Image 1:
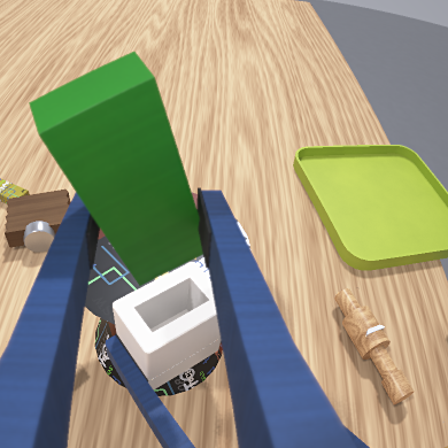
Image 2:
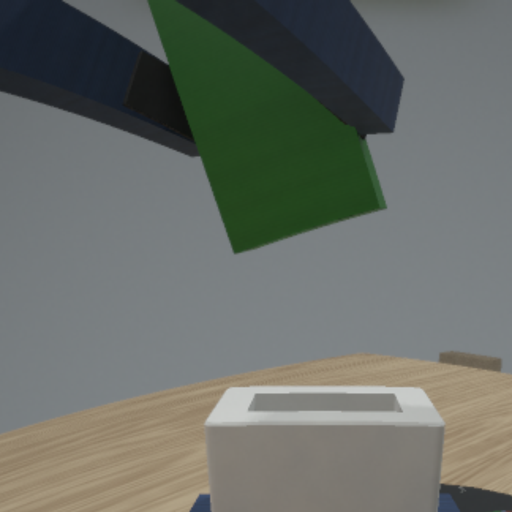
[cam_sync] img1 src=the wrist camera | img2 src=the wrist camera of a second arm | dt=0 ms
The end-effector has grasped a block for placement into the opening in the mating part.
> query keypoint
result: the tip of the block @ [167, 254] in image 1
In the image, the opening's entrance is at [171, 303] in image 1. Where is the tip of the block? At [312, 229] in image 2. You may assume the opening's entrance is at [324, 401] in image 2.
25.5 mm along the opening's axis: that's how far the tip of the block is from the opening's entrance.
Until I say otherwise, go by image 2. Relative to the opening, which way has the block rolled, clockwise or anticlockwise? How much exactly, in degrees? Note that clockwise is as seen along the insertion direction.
11.4 degrees clockwise
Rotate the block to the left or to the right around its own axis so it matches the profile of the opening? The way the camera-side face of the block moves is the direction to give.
right
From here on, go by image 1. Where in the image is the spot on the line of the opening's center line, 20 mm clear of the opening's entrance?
[174, 265]
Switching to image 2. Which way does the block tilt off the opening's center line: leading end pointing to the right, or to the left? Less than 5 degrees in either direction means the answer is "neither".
right
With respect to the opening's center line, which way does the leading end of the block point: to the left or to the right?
right
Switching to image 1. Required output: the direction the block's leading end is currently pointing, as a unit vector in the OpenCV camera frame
[0.22, 0.49, 0.84]
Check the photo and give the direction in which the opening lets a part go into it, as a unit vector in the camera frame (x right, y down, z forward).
[-0.03, 0.66, 0.75]
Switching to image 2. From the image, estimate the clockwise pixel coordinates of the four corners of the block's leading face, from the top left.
[234, 254], [380, 208], [387, 208], [255, 249]
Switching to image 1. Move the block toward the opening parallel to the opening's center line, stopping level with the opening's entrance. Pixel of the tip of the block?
[165, 305]
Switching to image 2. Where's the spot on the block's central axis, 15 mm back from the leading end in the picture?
[280, 132]
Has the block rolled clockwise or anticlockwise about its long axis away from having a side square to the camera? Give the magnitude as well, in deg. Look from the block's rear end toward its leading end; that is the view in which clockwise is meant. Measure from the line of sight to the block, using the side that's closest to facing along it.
12.2 degrees clockwise
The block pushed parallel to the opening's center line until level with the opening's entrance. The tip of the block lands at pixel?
[310, 400]
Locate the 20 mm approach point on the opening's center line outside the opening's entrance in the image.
[326, 266]
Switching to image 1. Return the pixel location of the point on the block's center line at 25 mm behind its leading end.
[142, 202]
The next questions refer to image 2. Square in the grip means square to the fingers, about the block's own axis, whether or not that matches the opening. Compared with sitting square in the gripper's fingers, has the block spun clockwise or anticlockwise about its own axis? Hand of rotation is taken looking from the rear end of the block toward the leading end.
anticlockwise
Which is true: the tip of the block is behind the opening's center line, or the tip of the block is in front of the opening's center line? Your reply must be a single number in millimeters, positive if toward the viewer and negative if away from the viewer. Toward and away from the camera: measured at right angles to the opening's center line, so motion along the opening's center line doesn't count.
0
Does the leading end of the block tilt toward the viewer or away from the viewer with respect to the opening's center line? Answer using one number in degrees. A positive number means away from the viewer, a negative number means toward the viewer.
0.4
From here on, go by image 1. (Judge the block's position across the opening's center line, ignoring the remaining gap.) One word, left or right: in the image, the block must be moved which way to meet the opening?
right
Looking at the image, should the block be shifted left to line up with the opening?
No
